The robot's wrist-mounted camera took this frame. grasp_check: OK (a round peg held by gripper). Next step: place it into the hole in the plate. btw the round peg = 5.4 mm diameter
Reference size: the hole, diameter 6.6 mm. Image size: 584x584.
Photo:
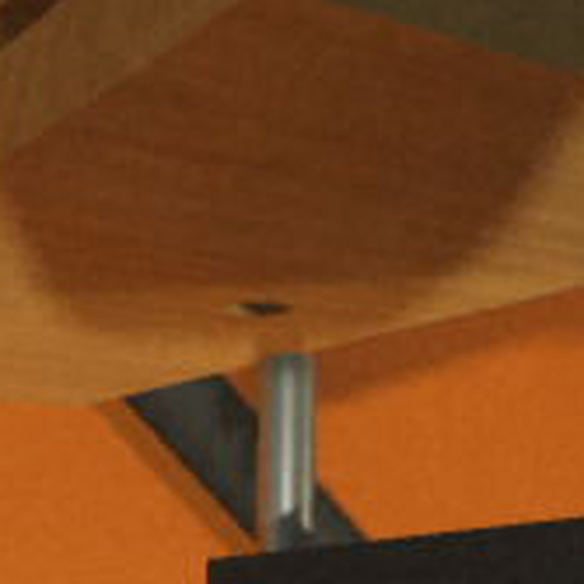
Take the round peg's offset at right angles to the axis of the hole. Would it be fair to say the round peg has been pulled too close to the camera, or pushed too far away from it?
pulled
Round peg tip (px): (287, 359)
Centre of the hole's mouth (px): (259, 309)
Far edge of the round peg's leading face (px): (287, 365)
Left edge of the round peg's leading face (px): (259, 360)
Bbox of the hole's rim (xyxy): [226, 301, 292, 315]
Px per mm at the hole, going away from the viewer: 2.1
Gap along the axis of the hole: 6.4 mm
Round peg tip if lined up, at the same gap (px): (258, 373)
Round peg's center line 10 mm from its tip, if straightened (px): (286, 466)
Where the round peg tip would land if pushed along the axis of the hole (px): (288, 291)
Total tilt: 2°
